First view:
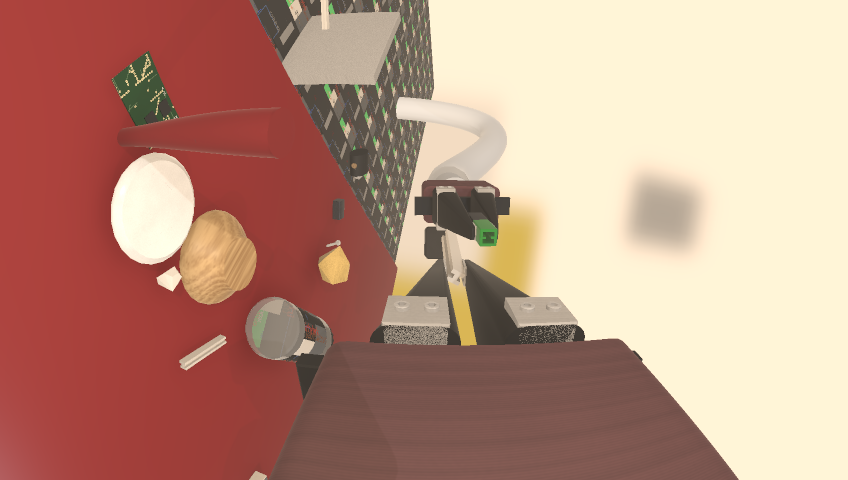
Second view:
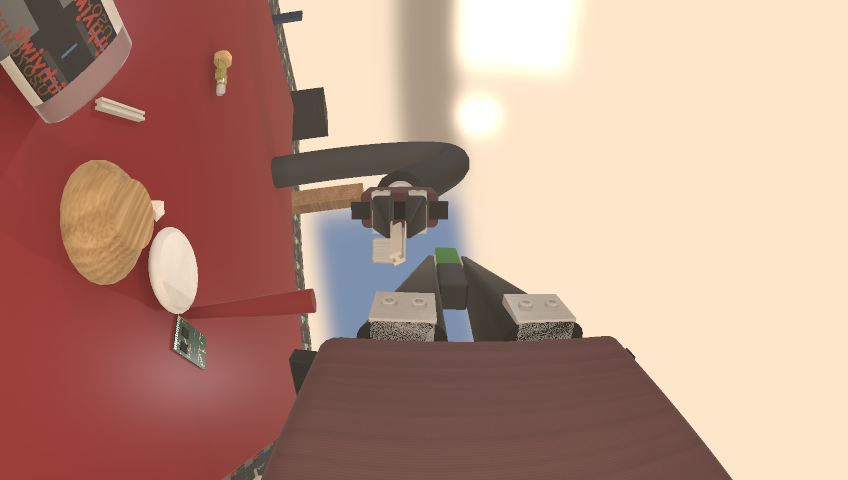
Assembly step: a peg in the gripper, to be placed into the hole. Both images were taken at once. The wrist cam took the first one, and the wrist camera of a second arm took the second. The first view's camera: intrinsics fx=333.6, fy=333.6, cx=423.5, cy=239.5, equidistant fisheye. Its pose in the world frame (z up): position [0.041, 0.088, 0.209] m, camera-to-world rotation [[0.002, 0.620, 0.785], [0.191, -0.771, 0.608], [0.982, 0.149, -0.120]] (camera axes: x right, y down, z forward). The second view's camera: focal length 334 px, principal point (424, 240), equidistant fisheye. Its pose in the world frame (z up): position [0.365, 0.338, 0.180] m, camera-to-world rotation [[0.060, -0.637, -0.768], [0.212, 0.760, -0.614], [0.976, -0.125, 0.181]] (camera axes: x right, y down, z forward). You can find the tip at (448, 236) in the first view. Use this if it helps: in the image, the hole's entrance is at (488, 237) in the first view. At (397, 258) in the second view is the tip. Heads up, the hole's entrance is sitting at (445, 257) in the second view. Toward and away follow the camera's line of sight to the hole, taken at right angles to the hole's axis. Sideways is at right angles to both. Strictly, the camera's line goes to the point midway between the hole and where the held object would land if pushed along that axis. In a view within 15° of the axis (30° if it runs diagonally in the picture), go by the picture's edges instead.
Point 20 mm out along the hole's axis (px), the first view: (495, 247)
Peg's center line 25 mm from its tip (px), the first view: (451, 251)
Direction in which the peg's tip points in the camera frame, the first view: [0.01, -0.36, 0.93]
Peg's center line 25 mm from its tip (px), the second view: (397, 243)
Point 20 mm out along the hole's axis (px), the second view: (442, 247)
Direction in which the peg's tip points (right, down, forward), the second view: [0.06, 0.34, -0.94]
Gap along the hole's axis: 2.6 mm
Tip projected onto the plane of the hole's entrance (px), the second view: (397, 260)
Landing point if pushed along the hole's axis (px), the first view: (448, 234)
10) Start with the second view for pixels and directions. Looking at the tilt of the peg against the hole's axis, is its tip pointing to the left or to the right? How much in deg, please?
3° right
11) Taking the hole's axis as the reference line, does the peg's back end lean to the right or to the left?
Left
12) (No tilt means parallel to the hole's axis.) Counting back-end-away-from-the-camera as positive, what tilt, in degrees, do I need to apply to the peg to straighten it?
4 degrees
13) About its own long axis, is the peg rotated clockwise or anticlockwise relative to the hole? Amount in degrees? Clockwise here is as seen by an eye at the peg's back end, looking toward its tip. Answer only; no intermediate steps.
29° clockwise
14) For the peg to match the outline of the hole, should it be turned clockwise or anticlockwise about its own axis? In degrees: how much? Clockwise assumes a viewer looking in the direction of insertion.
29° anticlockwise
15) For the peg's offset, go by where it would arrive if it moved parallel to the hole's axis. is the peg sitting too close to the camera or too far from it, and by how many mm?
too far from the camera, 1.6 mm
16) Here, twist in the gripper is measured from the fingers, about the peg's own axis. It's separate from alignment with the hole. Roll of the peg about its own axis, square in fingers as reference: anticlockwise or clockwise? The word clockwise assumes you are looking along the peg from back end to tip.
Clockwise
